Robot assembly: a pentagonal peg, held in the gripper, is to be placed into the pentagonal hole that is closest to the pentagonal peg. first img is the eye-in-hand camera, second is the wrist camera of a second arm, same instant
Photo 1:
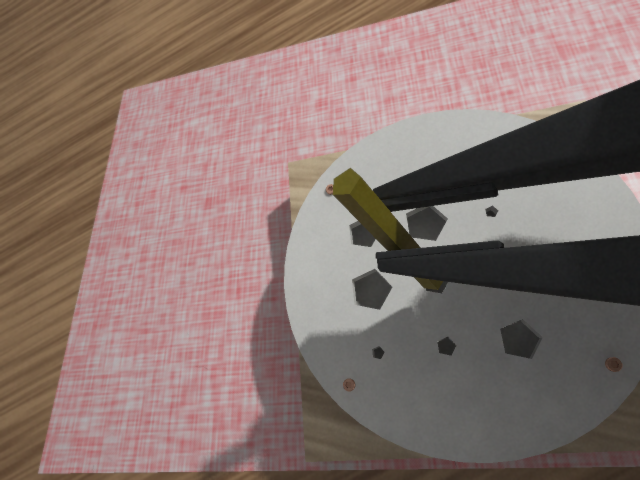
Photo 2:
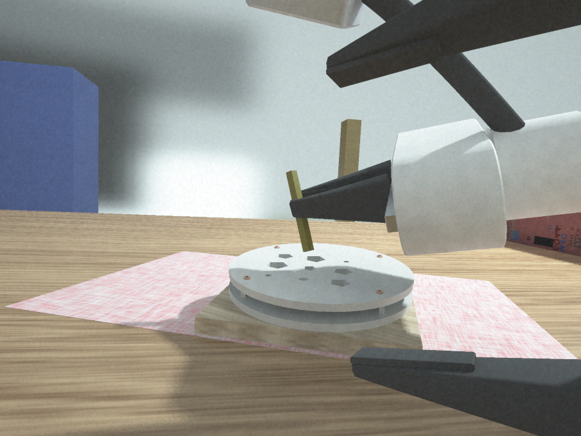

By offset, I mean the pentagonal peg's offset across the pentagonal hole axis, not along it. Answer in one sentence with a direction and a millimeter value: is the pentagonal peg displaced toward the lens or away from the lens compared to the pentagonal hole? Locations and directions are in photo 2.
It is displaced 2 mm toward the lens.

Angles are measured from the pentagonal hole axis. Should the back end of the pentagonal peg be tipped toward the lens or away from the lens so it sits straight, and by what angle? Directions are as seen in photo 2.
Toward the lens, 18°

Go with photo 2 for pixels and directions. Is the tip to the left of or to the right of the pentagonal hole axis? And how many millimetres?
Left, 1 mm

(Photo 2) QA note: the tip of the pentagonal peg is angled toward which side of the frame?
Right

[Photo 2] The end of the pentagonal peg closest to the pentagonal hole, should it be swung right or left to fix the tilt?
It should be swung left.
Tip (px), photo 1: (433, 279)
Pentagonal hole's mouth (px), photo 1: (435, 281)
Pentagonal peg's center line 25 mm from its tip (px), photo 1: (402, 245)
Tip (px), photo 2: (308, 251)
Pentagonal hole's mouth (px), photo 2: (309, 268)
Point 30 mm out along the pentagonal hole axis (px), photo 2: (311, 226)
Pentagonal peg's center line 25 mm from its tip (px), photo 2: (300, 215)
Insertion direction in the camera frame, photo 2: [-0.02, 0.98, 0.21]
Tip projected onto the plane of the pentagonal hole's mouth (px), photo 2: (307, 268)
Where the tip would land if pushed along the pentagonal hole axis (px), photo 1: (433, 287)

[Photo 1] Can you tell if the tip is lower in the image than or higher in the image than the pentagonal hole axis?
Lower

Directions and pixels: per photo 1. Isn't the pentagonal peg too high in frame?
No
